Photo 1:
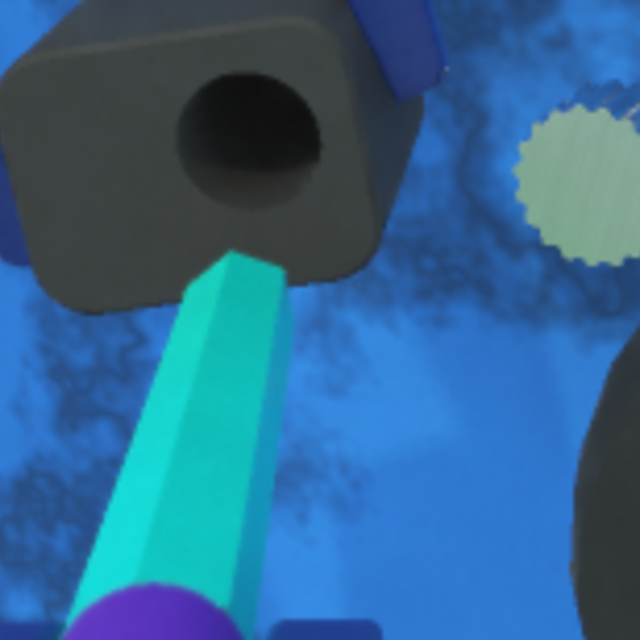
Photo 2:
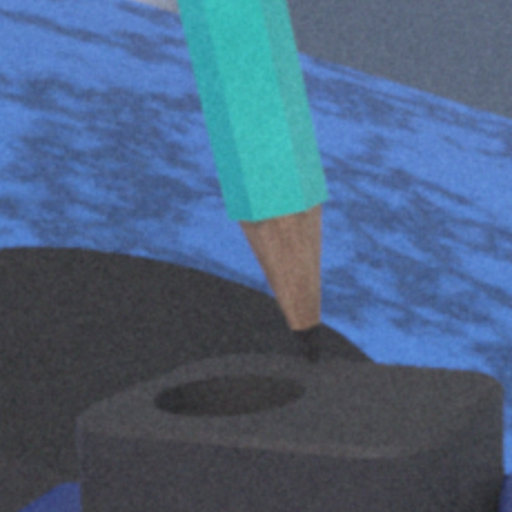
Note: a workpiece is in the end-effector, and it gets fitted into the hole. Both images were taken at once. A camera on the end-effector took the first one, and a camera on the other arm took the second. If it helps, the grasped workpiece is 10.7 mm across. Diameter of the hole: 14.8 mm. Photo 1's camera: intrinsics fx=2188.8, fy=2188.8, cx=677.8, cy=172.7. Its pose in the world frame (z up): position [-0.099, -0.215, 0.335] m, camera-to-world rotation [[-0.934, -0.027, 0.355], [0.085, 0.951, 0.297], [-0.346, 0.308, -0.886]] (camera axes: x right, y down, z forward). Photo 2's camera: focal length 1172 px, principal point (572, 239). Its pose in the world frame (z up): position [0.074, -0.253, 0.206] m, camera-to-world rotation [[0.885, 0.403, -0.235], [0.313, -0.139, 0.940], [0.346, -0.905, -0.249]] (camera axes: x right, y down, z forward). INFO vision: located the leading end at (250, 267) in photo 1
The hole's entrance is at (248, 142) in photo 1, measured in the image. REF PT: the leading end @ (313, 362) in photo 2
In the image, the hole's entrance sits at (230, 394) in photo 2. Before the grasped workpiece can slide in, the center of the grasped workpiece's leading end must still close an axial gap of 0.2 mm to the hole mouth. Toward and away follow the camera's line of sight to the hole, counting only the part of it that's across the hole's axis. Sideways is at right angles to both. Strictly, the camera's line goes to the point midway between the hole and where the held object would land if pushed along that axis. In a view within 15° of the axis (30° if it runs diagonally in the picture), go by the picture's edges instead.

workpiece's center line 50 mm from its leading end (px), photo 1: (220, 394)
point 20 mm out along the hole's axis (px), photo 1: (211, 202)
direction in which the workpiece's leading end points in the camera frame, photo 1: [-0.14, -0.17, 0.98]
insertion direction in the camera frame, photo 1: [-0.02, -0.30, 0.95]
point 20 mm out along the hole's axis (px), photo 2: (221, 197)
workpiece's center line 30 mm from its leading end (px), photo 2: (253, 94)
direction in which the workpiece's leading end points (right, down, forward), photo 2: [0.17, 0.96, 0.22]
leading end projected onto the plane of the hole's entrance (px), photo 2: (313, 364)
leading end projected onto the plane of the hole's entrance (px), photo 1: (251, 266)
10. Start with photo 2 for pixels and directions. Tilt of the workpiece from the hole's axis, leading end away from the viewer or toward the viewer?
away
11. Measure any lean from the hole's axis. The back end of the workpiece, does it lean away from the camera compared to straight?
No
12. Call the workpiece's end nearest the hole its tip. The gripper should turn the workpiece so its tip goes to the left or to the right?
So the tip goes to the left.
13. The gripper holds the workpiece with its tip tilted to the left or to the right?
The tip is tilted to the right.
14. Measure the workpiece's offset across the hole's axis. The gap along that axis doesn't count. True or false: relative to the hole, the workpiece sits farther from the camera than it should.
True
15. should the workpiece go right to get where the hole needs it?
no
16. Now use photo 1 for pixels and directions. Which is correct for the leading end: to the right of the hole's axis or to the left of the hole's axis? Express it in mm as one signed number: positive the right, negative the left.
6
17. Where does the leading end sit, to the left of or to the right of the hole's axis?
right
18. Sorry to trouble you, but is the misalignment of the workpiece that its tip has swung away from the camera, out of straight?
Yes
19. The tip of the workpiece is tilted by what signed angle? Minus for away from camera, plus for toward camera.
-10°
